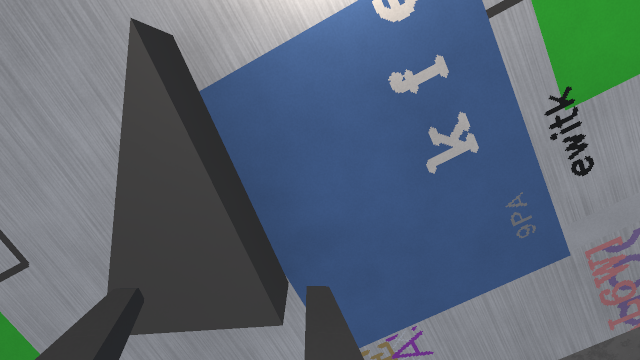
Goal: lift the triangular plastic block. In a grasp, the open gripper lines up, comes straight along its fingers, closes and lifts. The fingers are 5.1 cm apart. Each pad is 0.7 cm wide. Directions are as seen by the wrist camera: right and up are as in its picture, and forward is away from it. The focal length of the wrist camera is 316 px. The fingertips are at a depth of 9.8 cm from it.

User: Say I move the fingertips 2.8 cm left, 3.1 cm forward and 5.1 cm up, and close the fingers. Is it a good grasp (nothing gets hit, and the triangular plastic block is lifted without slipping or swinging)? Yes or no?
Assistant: Yes

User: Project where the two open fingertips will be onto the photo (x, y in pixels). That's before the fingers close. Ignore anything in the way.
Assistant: [115, 139] and [240, 139]

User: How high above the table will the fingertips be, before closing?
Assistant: 0.8 cm
